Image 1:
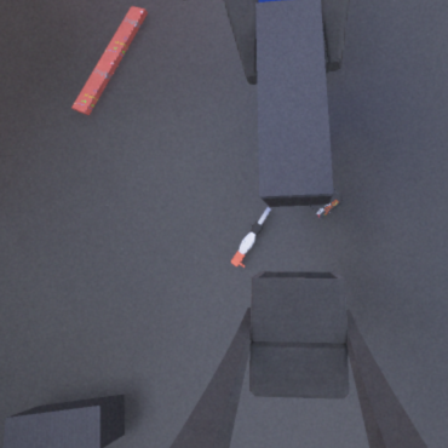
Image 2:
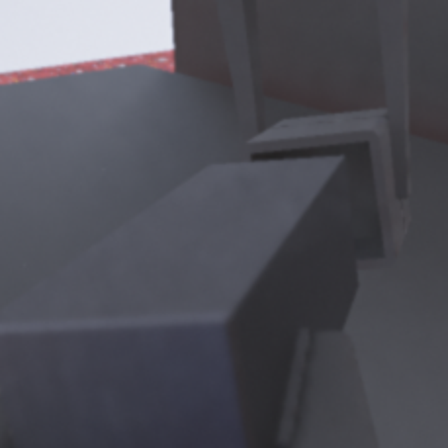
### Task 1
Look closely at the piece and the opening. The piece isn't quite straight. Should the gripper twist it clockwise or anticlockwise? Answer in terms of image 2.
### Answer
anticlockwise
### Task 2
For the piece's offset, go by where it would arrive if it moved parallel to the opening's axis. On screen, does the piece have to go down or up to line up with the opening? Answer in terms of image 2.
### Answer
Down
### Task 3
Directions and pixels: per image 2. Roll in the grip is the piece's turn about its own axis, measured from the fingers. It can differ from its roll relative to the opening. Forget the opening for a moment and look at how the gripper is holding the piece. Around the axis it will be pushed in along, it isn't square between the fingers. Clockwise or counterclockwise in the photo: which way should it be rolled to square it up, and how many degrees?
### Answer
clockwise, 5 degrees
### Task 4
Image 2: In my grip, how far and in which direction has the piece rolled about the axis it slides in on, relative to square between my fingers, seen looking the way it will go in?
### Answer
5° counterclockwise
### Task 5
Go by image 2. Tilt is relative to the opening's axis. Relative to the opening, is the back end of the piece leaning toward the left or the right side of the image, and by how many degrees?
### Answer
Toward the right side, 2 degrees
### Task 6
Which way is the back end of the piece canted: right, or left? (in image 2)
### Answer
It's canted right.
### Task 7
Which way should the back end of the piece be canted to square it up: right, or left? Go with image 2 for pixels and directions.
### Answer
It should be canted left.
